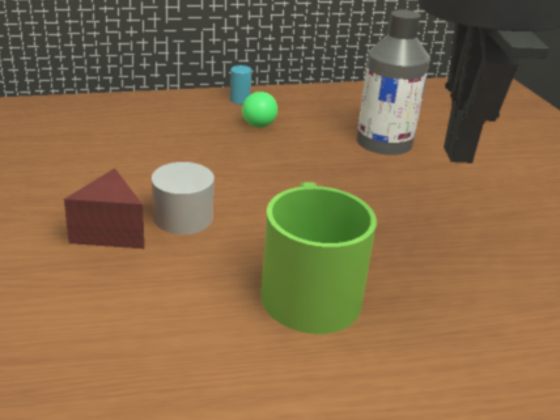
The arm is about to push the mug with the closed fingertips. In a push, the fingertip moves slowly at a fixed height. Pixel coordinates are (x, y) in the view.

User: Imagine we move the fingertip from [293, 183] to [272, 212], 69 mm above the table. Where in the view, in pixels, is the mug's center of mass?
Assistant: [313, 259]

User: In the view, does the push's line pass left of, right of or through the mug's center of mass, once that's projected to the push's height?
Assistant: Left of it

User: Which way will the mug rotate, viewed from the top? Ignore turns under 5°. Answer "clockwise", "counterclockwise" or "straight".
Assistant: counterclockwise
